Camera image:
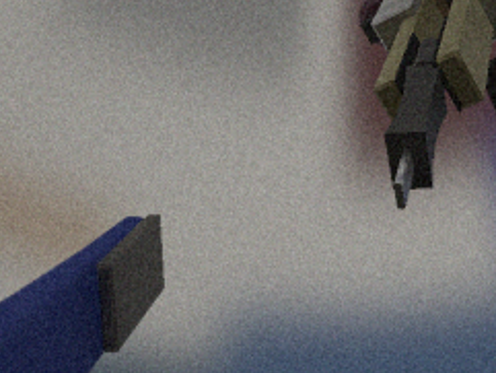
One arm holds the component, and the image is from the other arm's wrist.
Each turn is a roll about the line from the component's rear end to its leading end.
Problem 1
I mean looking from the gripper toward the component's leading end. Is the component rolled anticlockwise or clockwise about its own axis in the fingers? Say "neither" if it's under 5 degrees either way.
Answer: anticlockwise

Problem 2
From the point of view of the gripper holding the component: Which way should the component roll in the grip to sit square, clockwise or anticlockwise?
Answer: clockwise

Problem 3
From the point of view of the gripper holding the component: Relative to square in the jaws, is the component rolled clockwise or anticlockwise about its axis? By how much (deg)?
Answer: 22 degrees anticlockwise
